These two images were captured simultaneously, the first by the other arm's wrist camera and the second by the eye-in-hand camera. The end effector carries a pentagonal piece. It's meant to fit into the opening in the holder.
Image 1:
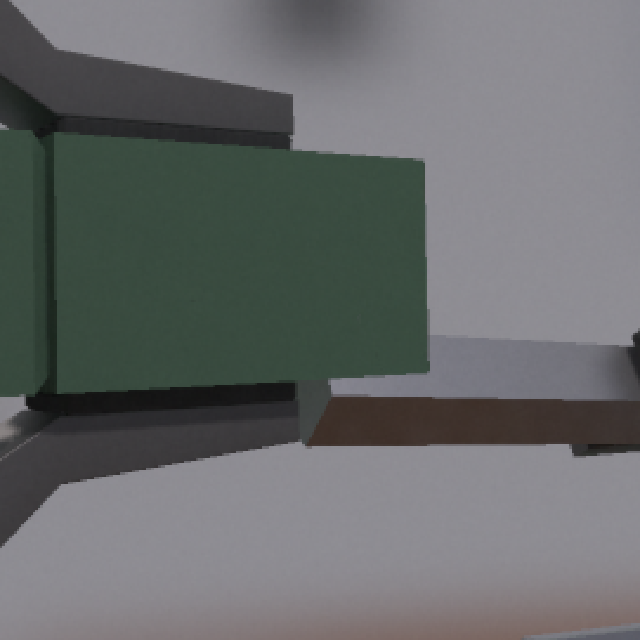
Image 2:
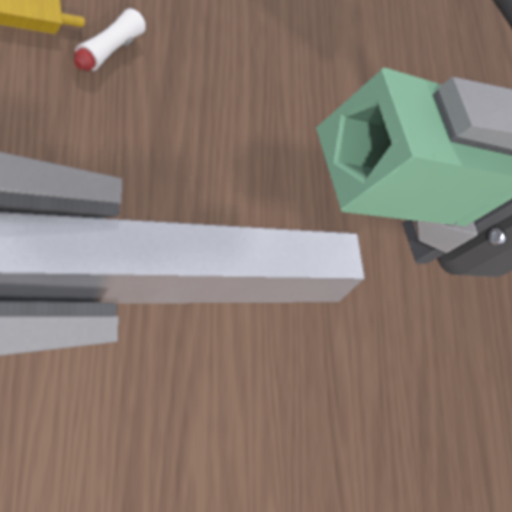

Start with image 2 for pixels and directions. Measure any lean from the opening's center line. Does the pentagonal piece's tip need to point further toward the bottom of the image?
Yes

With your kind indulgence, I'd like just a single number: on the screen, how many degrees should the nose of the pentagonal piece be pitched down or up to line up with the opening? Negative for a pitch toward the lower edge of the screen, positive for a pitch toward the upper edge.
-2°

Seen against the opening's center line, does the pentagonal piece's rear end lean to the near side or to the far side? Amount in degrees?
Far side, 4 degrees

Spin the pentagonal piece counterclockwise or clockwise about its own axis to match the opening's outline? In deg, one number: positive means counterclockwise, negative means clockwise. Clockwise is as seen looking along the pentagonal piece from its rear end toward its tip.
10

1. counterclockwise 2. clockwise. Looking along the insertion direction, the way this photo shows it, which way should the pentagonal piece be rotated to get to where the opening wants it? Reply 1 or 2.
1

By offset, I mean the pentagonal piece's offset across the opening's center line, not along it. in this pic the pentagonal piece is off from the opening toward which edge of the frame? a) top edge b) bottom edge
b

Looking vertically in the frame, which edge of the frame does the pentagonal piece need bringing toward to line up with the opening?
The top edge
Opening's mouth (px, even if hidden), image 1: [376, 271]
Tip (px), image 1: [303, 384]
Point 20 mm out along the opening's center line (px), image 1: [515, 272]
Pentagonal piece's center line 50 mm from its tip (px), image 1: [597, 391]
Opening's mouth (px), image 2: [360, 141]
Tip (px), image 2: [340, 264]
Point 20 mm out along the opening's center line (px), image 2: [289, 126]
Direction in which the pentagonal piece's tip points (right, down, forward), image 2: [0.83, 0.03, 0.56]
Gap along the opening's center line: 2.4 mm
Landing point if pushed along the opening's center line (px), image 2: [348, 264]
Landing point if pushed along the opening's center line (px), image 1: [286, 385]
